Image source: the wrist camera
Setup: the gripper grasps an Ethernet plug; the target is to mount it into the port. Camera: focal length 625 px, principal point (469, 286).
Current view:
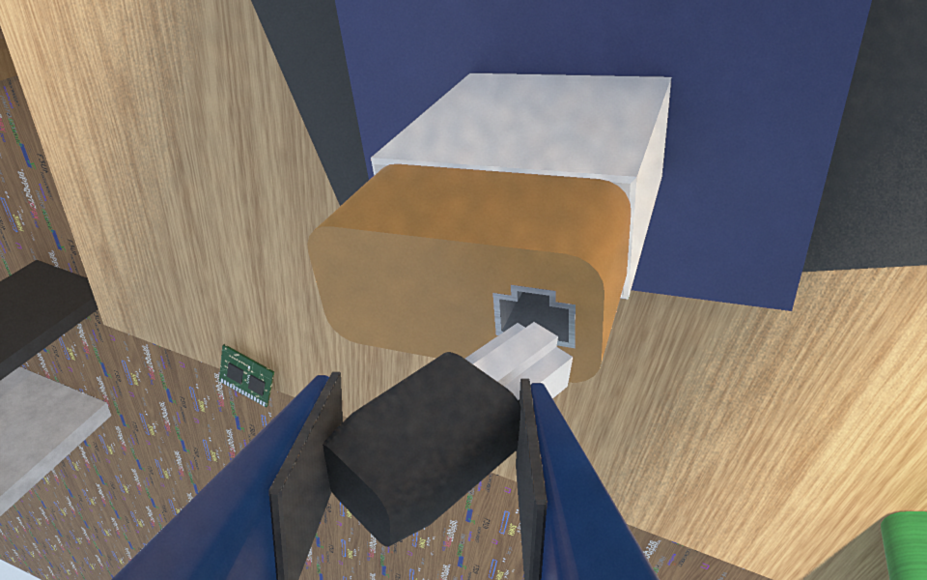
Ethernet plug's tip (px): (543, 353)
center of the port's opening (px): (534, 320)
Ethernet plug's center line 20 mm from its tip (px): (458, 416)
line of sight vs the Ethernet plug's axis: 51 degrees
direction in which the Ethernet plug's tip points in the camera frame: [0.70, -0.41, 0.59]
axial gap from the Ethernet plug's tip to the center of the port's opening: 4.6 mm
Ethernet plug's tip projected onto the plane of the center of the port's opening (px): (550, 336)
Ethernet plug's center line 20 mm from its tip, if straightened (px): (507, 441)
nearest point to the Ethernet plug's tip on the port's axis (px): (526, 337)
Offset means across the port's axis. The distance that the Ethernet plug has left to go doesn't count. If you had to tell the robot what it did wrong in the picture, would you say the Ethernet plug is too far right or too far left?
I'd say it's too far right.
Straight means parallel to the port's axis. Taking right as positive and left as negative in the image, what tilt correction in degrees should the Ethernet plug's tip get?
-23°
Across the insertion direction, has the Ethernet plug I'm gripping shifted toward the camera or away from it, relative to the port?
It has shifted away from the camera.
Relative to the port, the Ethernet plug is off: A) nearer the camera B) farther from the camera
B
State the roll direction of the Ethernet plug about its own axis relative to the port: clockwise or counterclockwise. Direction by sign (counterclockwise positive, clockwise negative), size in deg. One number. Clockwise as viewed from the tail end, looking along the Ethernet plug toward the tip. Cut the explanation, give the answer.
-7
